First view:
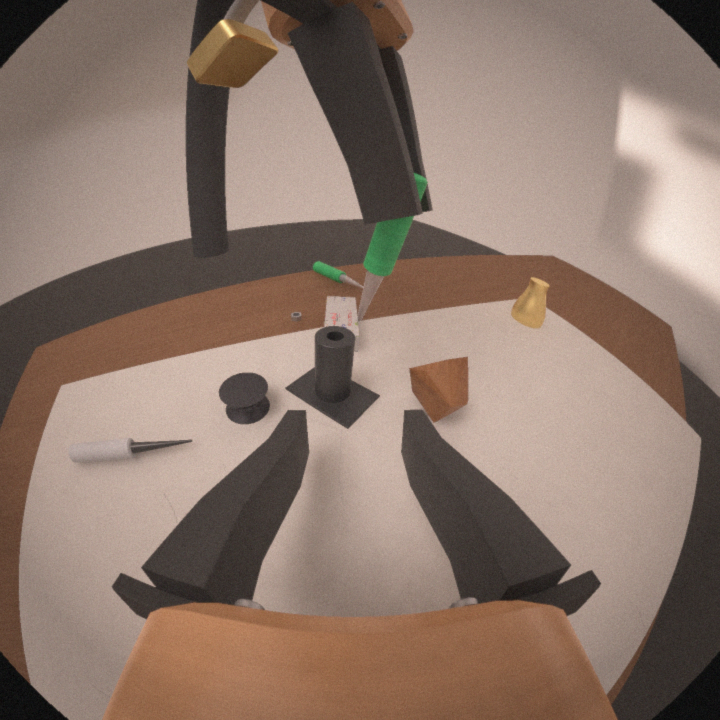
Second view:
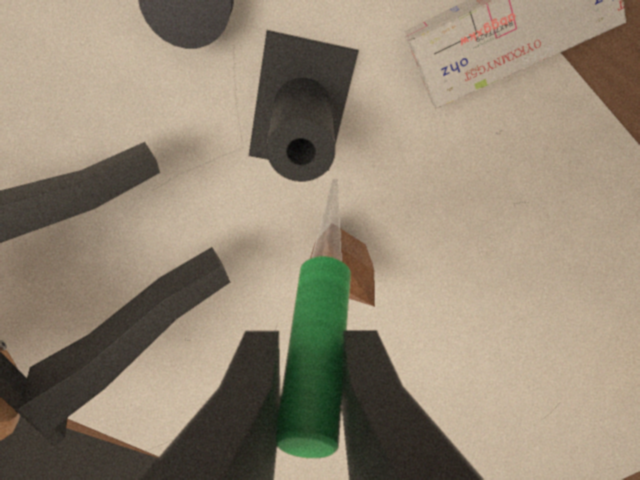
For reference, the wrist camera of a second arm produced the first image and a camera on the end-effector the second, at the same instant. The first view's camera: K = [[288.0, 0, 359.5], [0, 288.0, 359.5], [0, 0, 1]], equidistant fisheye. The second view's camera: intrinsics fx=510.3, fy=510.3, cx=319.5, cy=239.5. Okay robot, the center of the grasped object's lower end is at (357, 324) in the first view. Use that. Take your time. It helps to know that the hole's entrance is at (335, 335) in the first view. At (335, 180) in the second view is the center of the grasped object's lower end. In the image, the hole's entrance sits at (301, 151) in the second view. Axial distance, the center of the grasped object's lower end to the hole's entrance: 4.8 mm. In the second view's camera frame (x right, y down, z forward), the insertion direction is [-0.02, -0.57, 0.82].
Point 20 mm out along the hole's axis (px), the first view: (336, 305)
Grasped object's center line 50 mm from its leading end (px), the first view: (383, 252)
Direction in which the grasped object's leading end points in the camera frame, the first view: [-0.26, 0.64, 0.73]
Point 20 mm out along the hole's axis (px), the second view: (300, 179)
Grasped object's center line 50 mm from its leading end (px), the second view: (322, 297)
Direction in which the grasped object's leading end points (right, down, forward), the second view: [0.09, -0.75, 0.66]
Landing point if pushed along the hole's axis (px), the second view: (334, 174)
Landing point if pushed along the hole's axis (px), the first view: (356, 330)
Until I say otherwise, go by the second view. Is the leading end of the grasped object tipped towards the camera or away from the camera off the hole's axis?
Towards
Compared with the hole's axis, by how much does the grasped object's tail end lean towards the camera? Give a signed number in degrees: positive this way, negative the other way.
-14
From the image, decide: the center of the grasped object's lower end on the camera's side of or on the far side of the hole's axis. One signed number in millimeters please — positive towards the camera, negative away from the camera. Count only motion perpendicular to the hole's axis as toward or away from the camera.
-9.0
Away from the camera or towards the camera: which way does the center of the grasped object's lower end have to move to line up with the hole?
Towards
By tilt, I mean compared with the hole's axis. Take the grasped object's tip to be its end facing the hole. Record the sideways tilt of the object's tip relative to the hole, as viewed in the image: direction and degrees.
Right, 7°
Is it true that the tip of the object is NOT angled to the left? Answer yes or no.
yes
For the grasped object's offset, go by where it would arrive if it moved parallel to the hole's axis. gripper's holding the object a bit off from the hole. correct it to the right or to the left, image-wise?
to the left
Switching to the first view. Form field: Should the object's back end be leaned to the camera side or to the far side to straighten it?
The back end should be leaned 11° to the far side.
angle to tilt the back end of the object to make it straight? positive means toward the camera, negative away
-11°
